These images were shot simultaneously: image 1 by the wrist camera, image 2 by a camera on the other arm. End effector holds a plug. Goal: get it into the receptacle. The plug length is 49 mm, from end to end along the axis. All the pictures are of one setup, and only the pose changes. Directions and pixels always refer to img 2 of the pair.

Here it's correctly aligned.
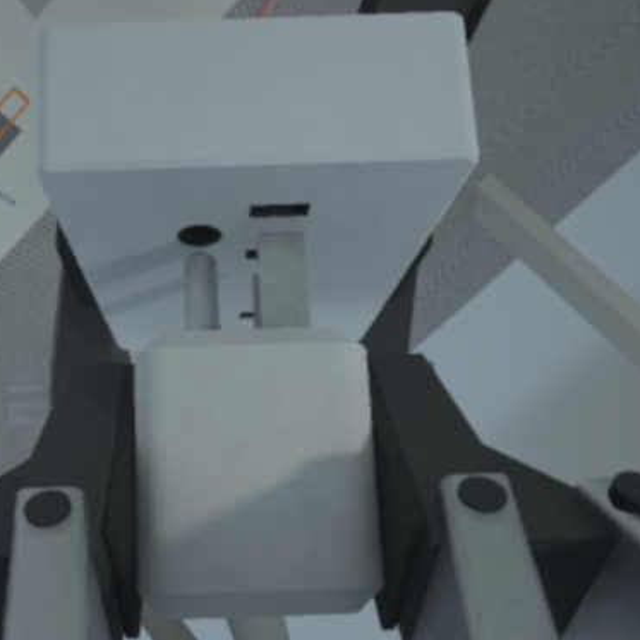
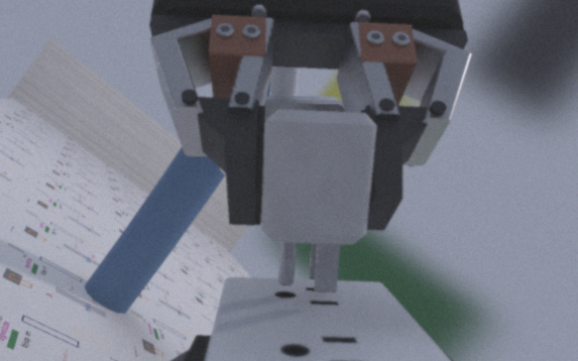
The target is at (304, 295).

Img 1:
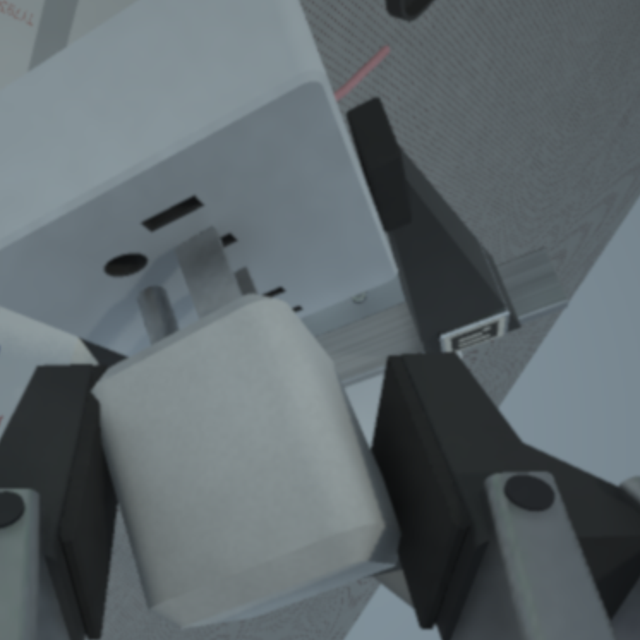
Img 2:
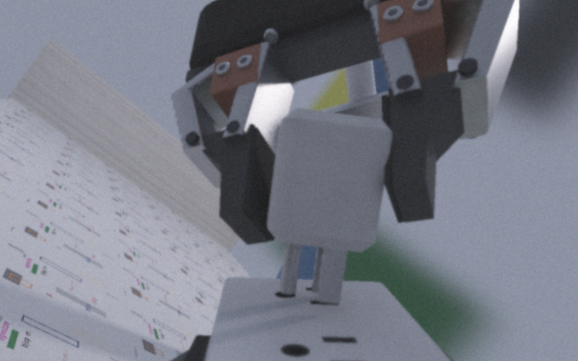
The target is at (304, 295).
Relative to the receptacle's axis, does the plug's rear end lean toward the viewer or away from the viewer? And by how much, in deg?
Away, 7°
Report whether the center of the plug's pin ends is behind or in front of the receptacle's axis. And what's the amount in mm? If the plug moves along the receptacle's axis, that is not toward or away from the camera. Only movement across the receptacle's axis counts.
In front, 6.2 mm
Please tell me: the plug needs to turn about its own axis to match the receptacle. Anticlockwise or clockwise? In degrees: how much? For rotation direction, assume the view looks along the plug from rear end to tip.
Anticlockwise, 1°

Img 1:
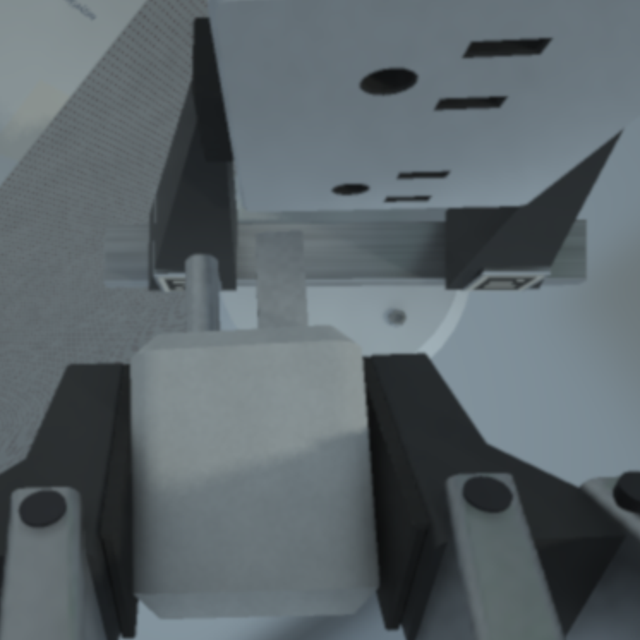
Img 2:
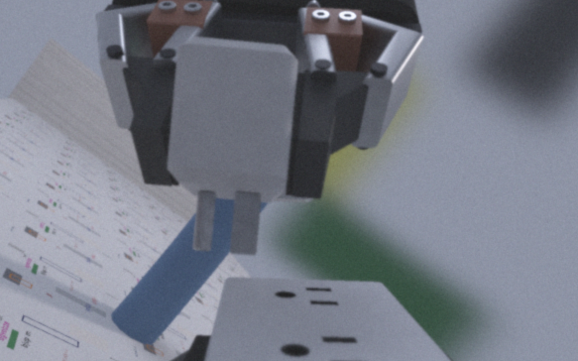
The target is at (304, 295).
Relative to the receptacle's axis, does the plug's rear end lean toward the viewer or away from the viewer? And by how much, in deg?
Away, 14°
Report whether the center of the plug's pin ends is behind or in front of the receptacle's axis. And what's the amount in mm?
In front, 16.6 mm
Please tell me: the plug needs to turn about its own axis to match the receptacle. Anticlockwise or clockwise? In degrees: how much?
Anticlockwise, 2°

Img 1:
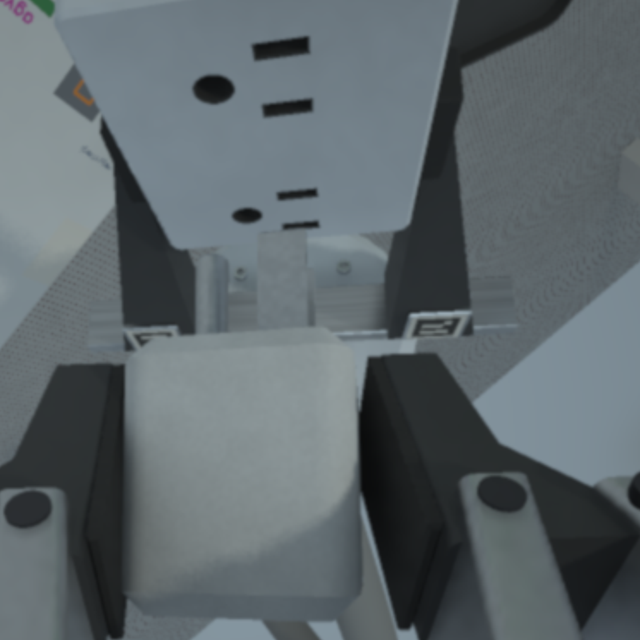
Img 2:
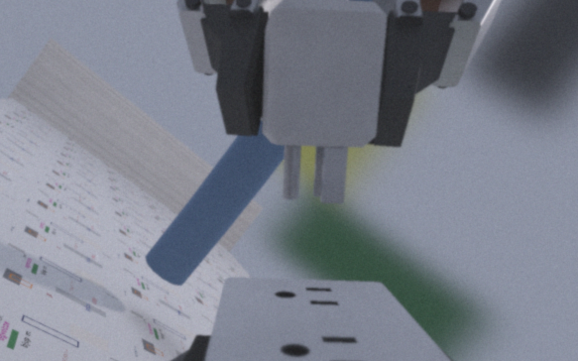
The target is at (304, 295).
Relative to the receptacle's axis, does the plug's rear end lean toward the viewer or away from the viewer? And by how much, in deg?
Toward, 1°
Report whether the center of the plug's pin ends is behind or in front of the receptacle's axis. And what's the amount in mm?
Behind, 1.7 mm
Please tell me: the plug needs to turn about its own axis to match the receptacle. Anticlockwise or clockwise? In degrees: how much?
Clockwise, 3°

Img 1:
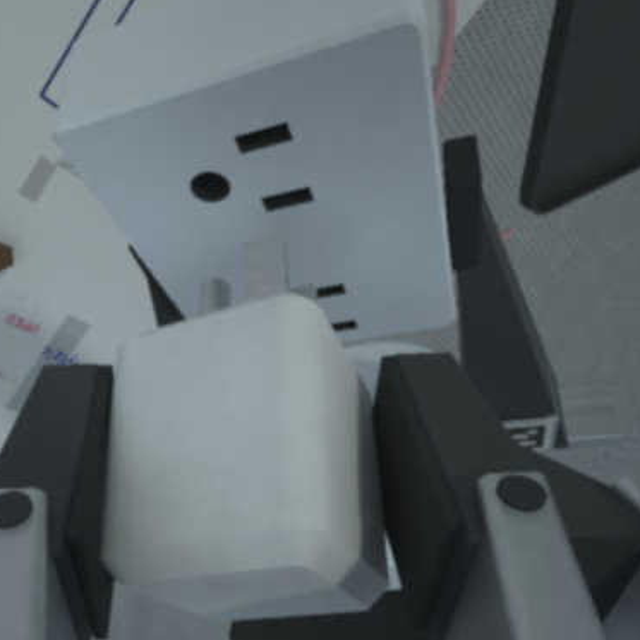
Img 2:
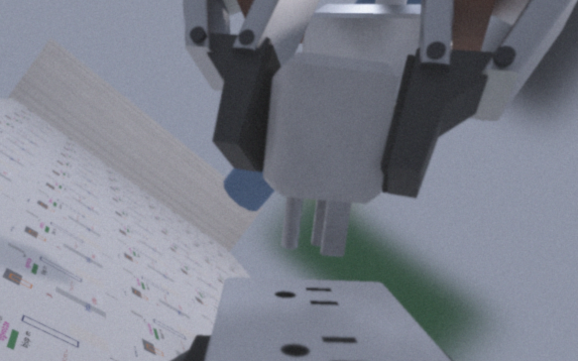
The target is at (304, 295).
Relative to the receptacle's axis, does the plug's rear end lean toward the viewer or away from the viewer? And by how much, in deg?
Away, 1°
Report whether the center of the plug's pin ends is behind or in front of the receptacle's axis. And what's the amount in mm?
In front, 4.2 mm
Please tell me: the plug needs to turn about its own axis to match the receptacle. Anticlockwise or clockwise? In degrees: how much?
Clockwise, 5°
